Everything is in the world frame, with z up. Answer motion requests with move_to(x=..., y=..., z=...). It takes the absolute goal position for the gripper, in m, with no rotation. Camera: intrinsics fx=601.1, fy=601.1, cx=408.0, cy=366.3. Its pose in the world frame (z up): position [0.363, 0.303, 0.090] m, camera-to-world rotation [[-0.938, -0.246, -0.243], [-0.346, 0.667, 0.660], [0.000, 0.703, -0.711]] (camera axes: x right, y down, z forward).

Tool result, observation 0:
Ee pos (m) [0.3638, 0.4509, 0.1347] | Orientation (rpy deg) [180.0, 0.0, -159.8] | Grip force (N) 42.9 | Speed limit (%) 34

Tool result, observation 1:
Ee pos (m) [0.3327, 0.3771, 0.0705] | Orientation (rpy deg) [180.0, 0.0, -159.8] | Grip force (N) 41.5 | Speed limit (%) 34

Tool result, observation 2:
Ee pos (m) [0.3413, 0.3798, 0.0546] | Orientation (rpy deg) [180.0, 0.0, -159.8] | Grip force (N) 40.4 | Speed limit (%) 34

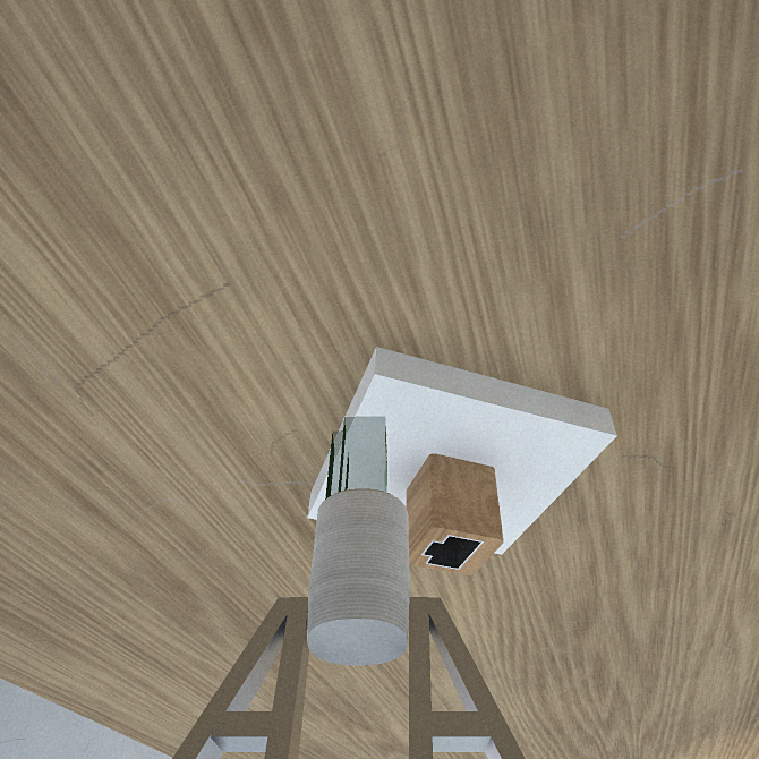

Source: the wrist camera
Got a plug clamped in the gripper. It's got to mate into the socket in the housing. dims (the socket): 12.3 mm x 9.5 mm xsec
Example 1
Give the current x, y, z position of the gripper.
[0.3413, 0.3798, 0.0546]
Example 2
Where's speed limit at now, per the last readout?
34%
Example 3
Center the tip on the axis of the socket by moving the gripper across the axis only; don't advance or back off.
move_to(x=0.3122, y=0.4109, z=0.0546)
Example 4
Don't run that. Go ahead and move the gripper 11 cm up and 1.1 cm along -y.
move_to(x=0.3413, y=0.3688, z=0.1646)
